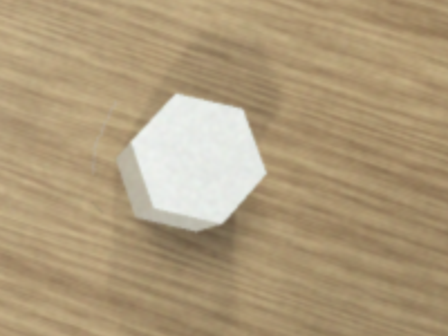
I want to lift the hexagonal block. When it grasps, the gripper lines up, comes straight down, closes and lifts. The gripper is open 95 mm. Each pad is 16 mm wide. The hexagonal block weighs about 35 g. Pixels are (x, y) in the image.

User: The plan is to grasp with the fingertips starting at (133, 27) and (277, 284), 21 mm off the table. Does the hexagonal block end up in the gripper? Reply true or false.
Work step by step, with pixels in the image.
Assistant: Way in: clear.
The fingers overlap it by 13 mm from their tips.
Width at the pads: 40 mm
Once gripped, the pads press on it about 10° from head-on.
Weight: about 35 g
Center of mass: (186, 165), 6 mm horizontally from the middle of where it's gripped
The pads can hold that.
Answer: true
